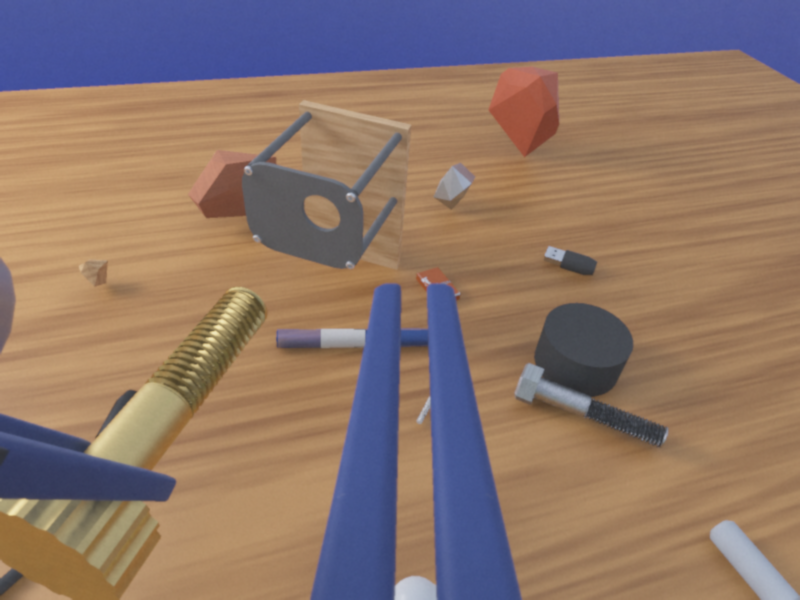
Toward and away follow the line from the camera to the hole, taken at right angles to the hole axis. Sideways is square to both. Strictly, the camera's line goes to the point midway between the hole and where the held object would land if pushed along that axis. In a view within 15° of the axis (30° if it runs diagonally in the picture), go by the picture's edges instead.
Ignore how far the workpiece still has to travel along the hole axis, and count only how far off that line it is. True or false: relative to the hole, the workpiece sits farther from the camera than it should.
False
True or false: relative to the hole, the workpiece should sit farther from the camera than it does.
True
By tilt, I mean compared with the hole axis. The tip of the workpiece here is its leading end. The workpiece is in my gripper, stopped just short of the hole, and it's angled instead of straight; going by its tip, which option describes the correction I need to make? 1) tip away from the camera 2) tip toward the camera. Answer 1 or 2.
2
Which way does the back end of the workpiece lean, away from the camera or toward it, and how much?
Toward the camera, 3 degrees.
